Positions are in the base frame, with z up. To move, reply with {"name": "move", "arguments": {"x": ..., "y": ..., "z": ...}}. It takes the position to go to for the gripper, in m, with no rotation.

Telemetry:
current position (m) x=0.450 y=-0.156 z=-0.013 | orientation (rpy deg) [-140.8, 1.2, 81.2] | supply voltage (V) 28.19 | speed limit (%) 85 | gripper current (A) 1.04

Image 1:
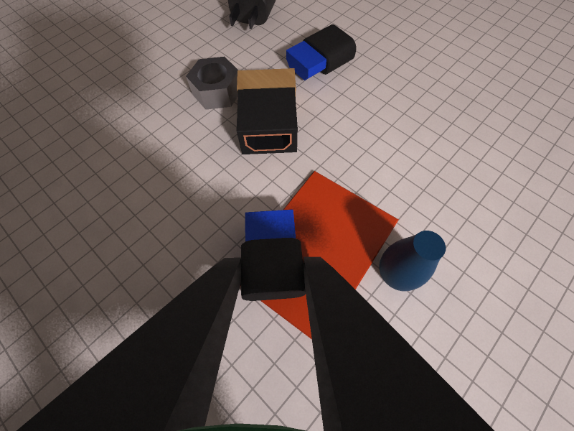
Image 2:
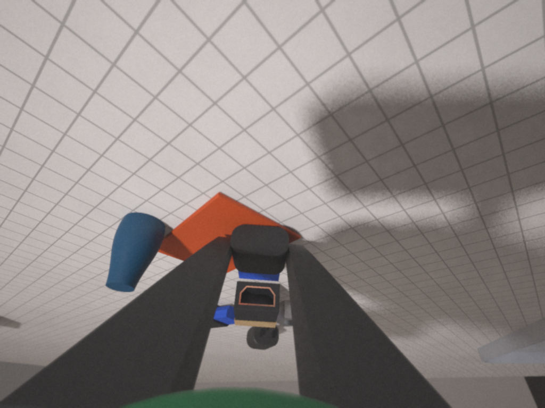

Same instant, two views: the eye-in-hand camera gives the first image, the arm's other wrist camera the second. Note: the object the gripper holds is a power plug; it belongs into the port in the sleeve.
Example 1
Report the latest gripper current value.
1.04 A
